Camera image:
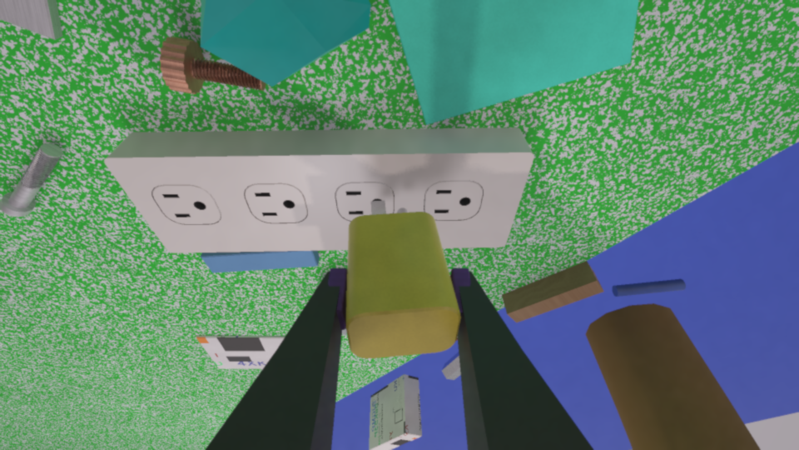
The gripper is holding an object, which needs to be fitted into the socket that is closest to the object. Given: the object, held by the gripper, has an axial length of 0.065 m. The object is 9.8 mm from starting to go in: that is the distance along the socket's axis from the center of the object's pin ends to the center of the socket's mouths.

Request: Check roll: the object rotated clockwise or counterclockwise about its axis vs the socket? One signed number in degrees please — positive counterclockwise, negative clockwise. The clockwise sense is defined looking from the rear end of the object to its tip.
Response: 0
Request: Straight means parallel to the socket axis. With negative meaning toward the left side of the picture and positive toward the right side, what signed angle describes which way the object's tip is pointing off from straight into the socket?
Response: -4°
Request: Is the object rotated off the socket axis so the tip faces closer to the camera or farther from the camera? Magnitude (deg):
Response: Farther, 5 degrees
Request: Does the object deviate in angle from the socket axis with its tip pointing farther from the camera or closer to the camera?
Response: Farther
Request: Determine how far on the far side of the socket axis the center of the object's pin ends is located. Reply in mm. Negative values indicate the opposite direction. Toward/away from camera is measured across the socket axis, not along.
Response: -3.8
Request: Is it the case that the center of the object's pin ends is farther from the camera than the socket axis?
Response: No
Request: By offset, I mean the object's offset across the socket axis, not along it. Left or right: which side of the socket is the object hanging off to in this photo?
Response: right
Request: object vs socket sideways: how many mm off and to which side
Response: 11.6 mm, right
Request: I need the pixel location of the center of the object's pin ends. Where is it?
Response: (389, 212)
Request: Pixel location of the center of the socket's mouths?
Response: (365, 203)
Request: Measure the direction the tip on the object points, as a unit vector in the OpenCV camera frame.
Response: [-0.09, -0.65, 0.76]
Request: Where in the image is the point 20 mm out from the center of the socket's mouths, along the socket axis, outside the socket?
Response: (363, 232)
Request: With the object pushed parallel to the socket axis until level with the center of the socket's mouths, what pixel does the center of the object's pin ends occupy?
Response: (389, 198)
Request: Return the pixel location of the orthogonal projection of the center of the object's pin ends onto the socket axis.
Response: (364, 217)
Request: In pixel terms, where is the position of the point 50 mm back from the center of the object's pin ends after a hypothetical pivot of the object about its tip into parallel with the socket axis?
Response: (389, 306)
